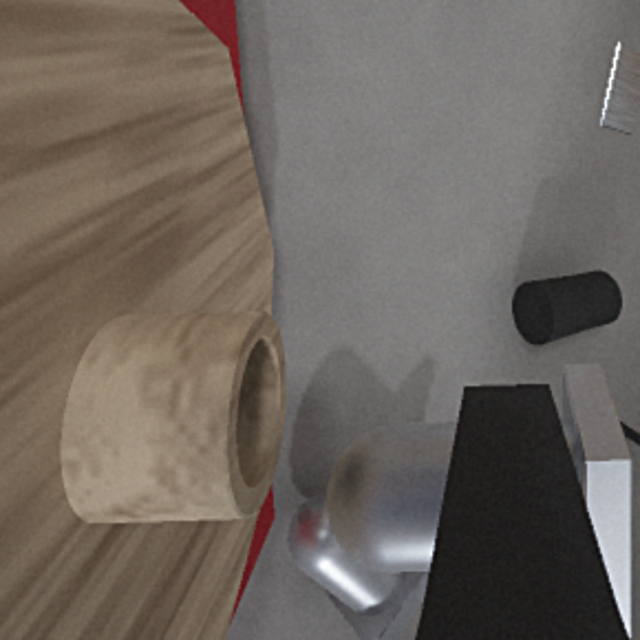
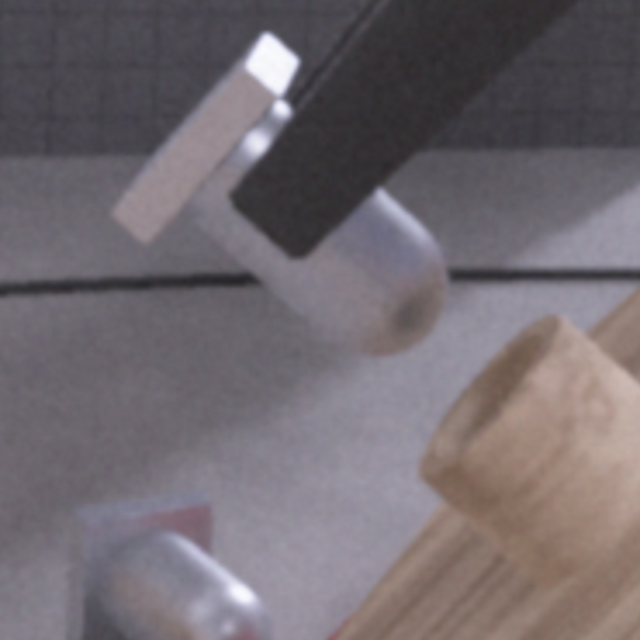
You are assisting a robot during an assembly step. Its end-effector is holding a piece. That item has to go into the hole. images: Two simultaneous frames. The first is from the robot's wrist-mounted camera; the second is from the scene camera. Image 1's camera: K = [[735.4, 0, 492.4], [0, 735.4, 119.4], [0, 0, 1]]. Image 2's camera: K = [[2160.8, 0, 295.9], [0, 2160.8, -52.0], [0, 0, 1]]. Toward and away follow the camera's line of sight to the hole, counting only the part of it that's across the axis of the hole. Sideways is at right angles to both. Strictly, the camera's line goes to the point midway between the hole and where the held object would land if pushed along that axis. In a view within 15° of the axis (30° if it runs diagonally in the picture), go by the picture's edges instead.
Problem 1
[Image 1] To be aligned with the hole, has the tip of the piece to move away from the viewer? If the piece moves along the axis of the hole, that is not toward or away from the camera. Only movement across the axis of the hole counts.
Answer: no
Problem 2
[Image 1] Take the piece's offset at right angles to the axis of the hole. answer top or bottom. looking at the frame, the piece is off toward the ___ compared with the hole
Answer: bottom
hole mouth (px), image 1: x=260, y=409
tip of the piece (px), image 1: x=328, y=497
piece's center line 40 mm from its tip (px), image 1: x=565, y=489
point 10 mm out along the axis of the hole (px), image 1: x=322, y=407
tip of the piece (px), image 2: x=428, y=330
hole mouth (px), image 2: x=488, y=394
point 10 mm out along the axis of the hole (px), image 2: x=436, y=348
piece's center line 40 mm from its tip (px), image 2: x=231, y=156
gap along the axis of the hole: 9 mm
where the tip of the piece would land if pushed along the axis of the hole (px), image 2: x=474, y=371
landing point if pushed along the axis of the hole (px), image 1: x=273, y=498
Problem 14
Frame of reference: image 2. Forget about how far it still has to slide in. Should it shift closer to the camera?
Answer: Yes
